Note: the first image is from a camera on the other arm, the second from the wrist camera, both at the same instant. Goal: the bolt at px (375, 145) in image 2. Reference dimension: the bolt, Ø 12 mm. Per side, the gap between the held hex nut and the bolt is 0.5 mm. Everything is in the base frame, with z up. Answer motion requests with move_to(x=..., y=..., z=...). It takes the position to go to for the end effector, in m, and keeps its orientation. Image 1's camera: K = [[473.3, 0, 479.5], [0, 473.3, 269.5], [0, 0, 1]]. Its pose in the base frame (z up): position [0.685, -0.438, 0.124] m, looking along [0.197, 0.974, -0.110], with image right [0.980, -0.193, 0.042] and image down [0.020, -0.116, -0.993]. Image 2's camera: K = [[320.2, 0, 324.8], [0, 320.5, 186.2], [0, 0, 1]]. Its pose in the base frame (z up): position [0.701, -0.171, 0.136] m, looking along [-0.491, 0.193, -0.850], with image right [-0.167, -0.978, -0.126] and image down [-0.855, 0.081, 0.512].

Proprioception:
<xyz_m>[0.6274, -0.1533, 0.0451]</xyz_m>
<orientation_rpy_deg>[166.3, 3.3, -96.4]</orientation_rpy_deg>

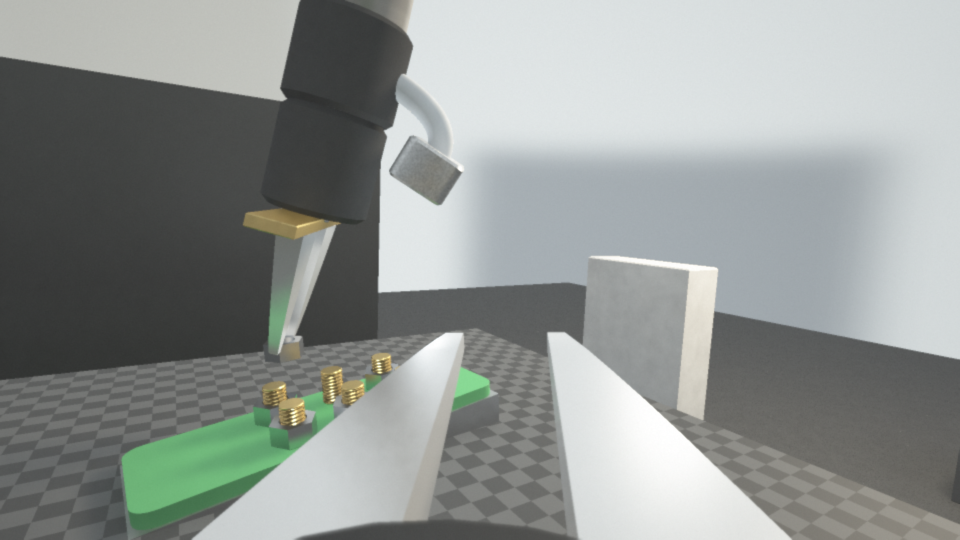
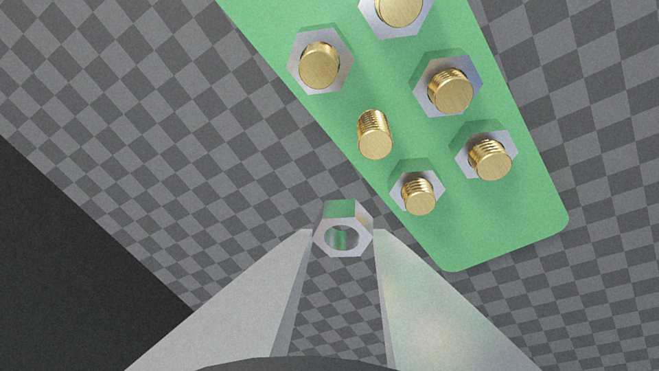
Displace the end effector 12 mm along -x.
move_to(x=0.6154, y=-0.1533, z=0.0451)
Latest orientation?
[166.3, 3.3, -96.4]
